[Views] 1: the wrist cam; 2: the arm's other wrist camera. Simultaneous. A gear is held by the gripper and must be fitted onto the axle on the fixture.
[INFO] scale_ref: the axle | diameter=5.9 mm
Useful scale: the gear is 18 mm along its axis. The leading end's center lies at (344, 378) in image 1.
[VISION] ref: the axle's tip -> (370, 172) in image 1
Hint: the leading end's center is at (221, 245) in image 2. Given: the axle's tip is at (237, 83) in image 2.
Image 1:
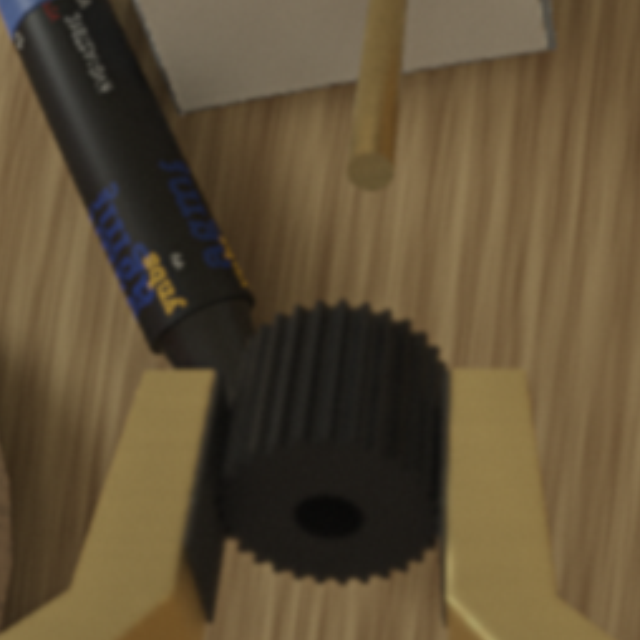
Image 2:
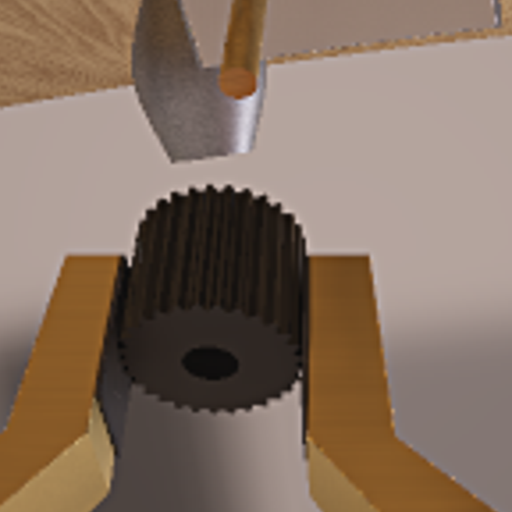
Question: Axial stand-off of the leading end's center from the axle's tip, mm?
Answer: 34.0 mm

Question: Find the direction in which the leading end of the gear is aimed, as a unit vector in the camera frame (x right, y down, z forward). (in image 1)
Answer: [0.00, -0.70, 0.71]

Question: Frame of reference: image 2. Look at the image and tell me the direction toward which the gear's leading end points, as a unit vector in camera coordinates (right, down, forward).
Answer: [0.00, -0.76, 0.65]

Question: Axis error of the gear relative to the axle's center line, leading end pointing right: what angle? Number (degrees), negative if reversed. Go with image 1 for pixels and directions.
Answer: 1

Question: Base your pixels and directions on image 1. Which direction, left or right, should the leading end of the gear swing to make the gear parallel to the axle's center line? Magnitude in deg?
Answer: left, 1 deg

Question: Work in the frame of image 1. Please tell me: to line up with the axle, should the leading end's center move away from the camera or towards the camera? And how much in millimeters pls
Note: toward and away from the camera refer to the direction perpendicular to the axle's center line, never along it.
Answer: towards, 0.5 mm

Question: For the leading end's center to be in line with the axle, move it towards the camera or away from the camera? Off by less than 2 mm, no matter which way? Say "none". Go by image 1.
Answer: none

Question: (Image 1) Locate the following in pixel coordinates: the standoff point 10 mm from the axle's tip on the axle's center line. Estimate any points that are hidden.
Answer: (365, 224)

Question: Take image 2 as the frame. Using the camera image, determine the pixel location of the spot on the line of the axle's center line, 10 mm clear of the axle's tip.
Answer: (232, 125)

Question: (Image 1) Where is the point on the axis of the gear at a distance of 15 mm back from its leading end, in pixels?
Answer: (331, 492)

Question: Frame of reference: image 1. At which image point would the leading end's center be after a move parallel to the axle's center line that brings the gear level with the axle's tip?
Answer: (364, 175)

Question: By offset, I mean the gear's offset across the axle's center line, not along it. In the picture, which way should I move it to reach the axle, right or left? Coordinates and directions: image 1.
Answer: right

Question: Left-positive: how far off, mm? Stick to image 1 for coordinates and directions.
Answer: 0.7 mm

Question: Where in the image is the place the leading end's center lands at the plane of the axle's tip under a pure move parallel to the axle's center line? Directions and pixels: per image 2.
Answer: (242, 81)
